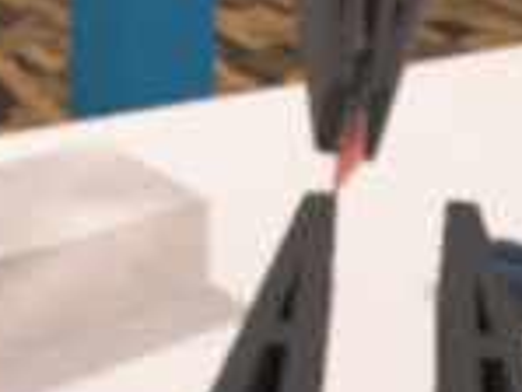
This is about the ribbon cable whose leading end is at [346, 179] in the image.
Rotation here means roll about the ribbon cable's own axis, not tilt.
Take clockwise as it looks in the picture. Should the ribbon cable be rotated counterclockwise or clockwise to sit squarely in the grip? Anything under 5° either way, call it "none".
Counterclockwise
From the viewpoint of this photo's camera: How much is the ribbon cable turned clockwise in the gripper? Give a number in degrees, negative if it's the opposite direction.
19.9
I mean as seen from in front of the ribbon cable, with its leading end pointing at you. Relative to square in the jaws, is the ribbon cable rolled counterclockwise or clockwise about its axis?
Clockwise
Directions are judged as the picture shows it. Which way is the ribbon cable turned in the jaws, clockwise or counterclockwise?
Clockwise
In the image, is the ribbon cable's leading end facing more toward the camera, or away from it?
Toward
